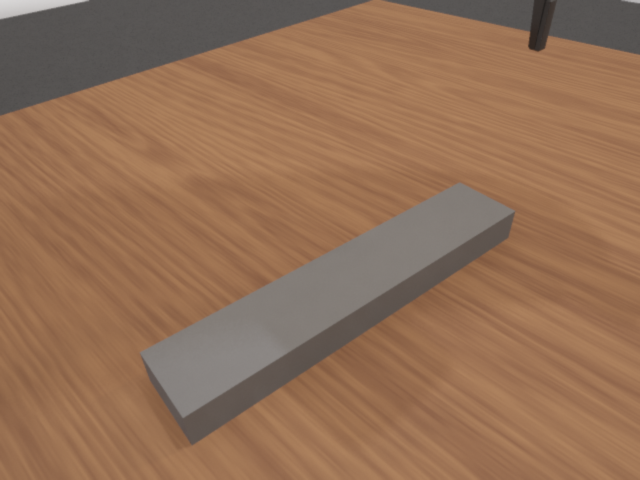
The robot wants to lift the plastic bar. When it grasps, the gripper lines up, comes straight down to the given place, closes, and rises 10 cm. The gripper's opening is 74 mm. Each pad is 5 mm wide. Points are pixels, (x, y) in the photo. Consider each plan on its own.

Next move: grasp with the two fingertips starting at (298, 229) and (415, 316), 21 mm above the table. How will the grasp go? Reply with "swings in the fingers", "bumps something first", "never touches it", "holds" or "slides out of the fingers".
never touches it

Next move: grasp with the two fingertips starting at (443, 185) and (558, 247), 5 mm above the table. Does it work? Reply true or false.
false

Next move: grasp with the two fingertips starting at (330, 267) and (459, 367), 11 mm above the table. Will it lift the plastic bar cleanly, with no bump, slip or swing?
No.
